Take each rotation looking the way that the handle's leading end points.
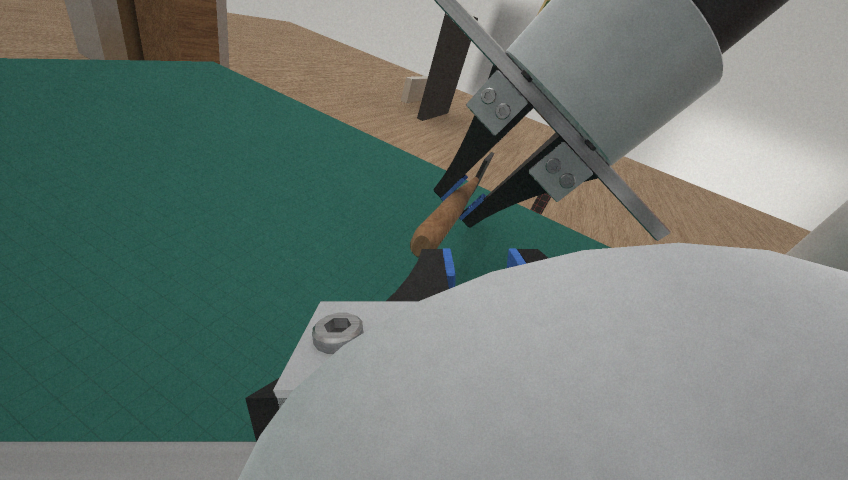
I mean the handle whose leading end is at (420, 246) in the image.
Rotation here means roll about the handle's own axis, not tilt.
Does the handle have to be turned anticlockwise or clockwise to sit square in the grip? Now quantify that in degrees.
Anticlockwise, 20 degrees
